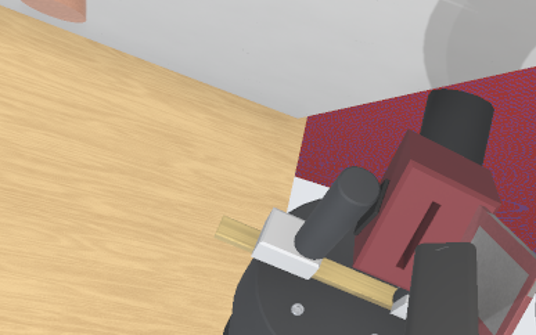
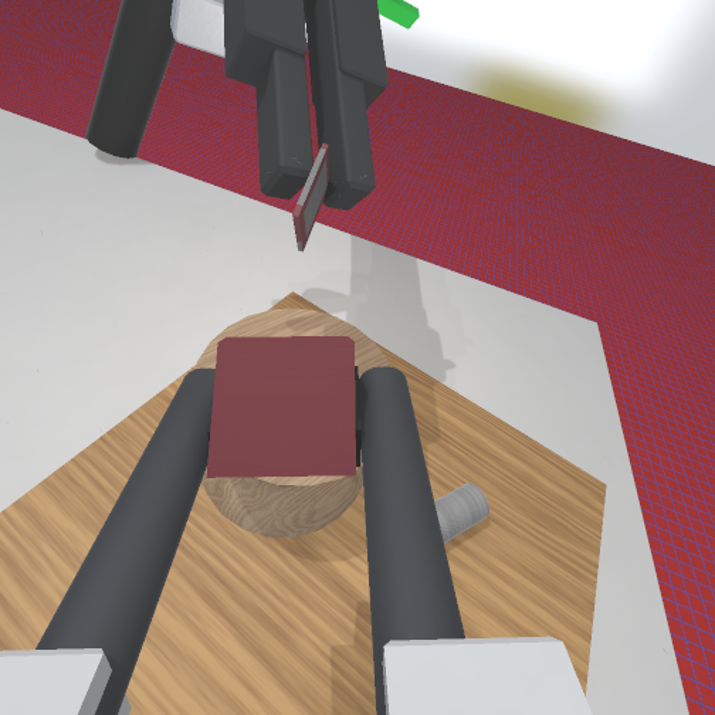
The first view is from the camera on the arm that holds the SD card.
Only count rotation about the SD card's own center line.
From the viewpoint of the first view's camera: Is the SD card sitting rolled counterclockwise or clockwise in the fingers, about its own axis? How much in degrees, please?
Clockwise, 31 degrees
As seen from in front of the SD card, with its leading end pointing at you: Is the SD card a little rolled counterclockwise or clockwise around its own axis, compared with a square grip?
Counterclockwise
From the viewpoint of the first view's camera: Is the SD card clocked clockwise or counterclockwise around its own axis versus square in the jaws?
Clockwise
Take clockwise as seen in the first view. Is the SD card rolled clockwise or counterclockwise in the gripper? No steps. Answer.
Clockwise
